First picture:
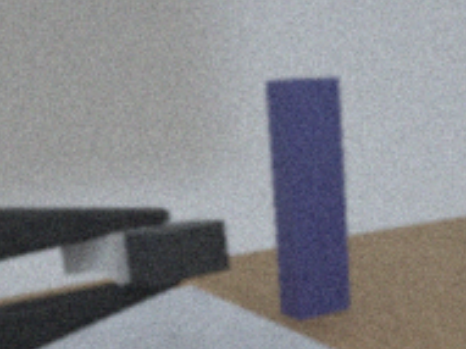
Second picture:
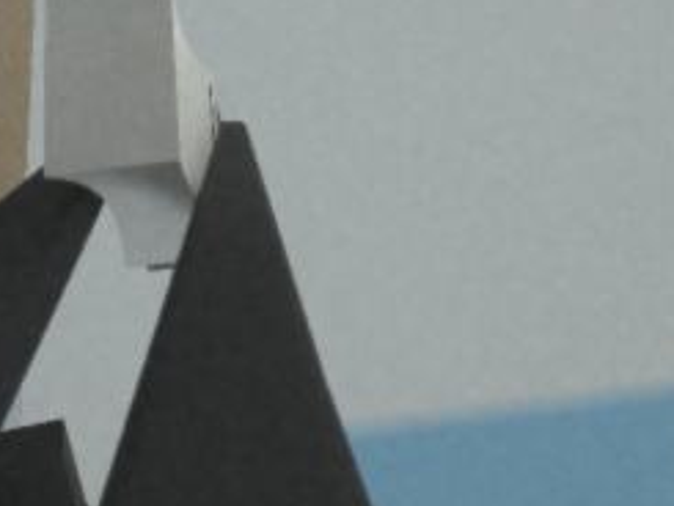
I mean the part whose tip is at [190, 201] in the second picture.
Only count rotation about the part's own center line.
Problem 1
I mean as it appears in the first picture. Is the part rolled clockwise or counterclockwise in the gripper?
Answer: Clockwise
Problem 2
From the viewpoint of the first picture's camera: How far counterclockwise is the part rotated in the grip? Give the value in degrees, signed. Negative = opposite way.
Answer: -7
